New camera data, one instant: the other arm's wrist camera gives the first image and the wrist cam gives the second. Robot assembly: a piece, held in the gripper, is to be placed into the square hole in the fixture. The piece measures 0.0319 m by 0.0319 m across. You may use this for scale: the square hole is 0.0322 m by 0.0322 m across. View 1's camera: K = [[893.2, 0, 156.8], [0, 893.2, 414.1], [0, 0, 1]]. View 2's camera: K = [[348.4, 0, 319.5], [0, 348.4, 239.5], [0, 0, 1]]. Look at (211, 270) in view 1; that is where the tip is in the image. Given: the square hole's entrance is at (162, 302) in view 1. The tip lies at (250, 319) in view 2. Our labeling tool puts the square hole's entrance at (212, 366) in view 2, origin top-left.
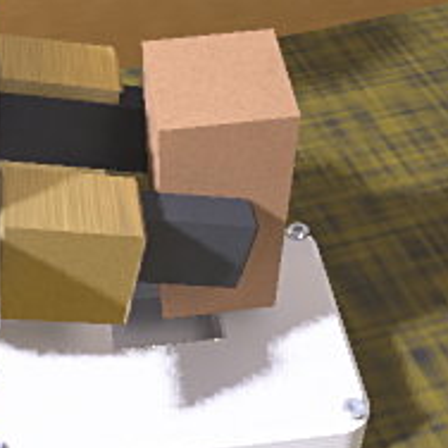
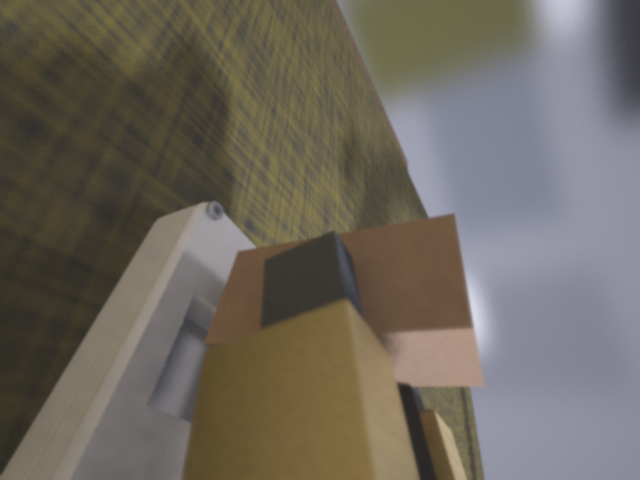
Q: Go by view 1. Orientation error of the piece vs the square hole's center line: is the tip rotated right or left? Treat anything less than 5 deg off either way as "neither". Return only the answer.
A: neither
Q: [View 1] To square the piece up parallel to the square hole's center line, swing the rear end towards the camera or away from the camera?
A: Away
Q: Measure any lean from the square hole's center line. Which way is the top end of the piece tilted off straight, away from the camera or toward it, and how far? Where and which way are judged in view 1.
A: Toward the camera, 5 degrees
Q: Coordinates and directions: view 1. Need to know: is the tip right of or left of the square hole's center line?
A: Right
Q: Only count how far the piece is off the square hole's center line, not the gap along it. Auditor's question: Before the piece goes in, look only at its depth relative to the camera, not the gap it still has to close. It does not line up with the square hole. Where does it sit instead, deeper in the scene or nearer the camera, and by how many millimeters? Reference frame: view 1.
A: Deeper in the scene, 2.5 mm
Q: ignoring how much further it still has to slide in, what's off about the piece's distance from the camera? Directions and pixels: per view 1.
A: it's too far
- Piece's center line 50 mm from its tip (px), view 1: (216, 134)
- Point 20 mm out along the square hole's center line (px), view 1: (159, 253)
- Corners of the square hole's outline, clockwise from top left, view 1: (104, 271), (206, 260), (223, 335), (113, 348)
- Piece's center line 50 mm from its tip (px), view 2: (404, 305)
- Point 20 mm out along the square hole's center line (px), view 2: (264, 363)
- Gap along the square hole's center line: 10.4 mm
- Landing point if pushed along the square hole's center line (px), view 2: (225, 322)
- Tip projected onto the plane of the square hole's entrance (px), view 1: (210, 295)
